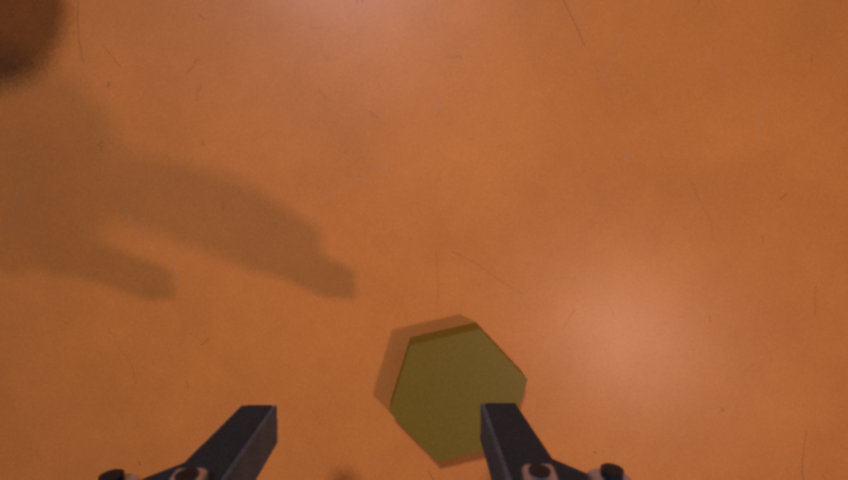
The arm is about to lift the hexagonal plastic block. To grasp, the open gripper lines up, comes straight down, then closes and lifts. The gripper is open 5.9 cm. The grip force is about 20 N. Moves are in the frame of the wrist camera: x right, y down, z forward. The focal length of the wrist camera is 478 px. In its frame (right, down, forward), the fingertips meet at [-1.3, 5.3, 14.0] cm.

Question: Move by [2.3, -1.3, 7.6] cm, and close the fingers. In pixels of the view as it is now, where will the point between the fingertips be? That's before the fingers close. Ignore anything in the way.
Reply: [445, 330]

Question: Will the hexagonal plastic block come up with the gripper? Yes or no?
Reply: No

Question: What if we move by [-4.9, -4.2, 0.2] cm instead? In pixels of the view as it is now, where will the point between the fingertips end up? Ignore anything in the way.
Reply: [215, 278]

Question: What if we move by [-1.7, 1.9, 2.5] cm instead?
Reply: [336, 450]

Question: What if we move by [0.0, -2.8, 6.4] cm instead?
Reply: [393, 298]
